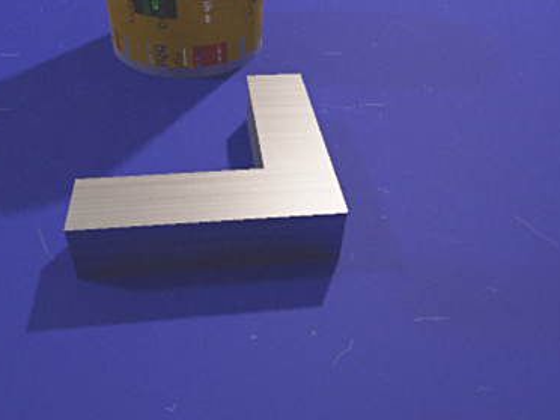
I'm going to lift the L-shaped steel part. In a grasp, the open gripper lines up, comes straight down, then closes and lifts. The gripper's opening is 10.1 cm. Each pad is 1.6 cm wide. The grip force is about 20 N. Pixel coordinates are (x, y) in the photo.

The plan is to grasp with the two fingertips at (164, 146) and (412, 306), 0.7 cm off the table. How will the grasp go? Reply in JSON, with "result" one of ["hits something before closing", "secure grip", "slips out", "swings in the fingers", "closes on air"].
{"result": "secure grip"}
